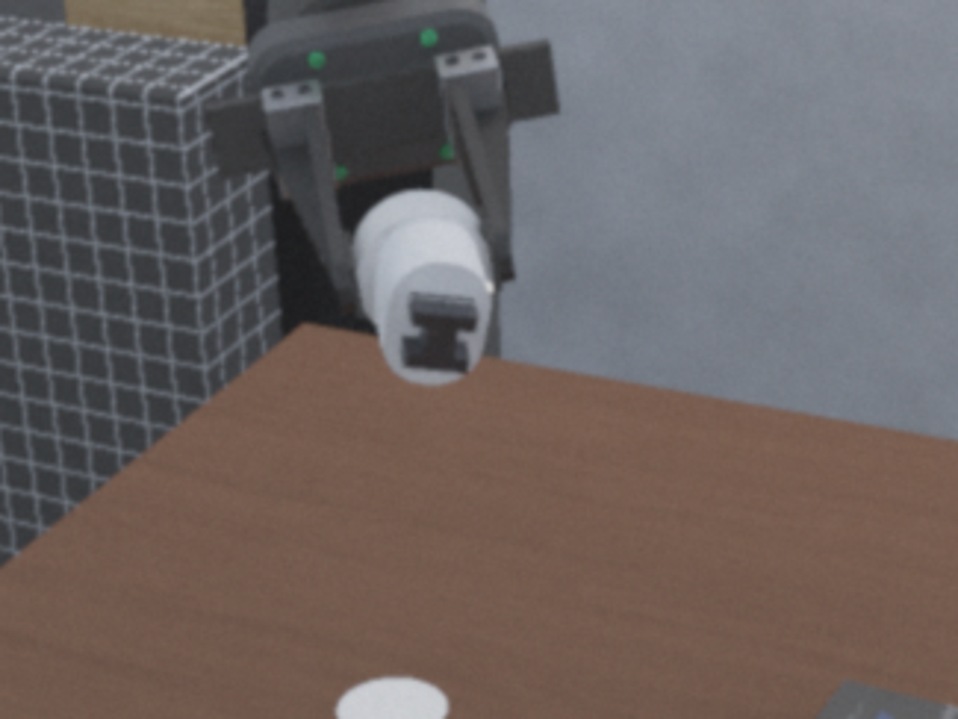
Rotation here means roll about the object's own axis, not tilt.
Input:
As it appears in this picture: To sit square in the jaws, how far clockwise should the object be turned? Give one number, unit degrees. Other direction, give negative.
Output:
-18.2
